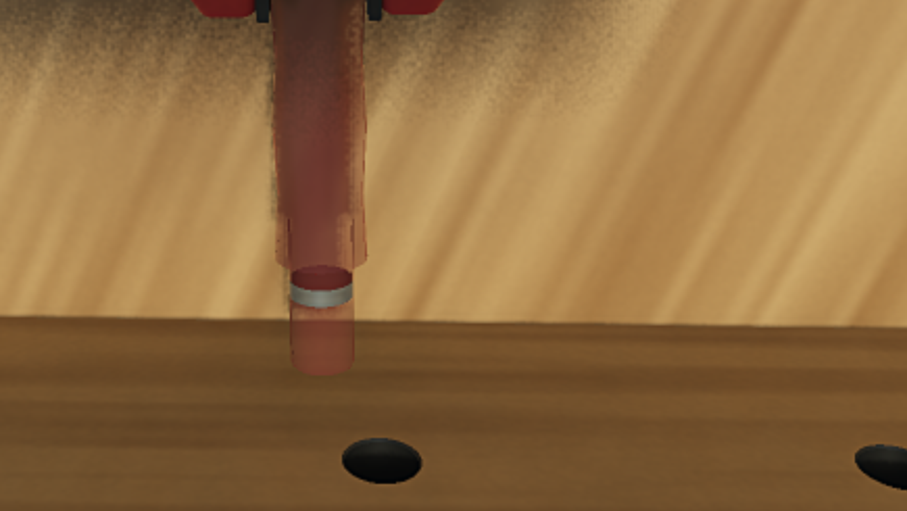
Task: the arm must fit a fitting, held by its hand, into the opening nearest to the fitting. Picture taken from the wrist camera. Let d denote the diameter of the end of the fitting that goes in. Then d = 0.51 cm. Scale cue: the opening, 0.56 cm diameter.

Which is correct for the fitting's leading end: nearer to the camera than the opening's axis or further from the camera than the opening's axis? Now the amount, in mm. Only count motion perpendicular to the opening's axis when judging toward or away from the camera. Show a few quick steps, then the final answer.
Tip at [322, 361], opening at [381, 460]
Gap along the axis ≈ 3.7 mm
Pushed straight in, it lands at [321, 402]
Its miss has a component of 54.5 px further from the camera
Scale that way ≈ 7.05 px/mm
Offset = 54.5 / 7.05 = 7.7 mm
So: 7.7 mm further
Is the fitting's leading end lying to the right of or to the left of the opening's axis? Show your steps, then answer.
Tip at [322, 361], opening at [381, 460]
Gap along the axis ≈ 3.7 mm
Pushed straight in, it lands at [321, 402]
Its miss has a component of 61.8 px to the left
Scale that way ≈ 12.85 px/mm
Offset = 61.8 / 12.85 = 4.8 mm
So: Left
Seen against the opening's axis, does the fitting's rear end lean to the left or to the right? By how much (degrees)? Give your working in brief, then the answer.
Tip at [322, 361]
20 mm back along its center line: [319, 121]
If it were straight, that would be at [327, 125]
The difference has a component of 8.4 px to the left
At about 13.03 px/mm, that's 8.4 / 13.03 = 0.6 mm
Its rear end leans asin(0.6 / 20) = 2° that way, so its tip points to the right
So: 2 deg left
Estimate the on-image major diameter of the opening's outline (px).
75
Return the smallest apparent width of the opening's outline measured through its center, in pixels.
43
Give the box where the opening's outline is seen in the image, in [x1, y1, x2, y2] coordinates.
[344, 439, 419, 482]
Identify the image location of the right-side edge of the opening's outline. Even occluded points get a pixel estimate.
[419, 462]
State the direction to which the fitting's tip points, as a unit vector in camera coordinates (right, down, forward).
[0.02, 0.98, 0.21]
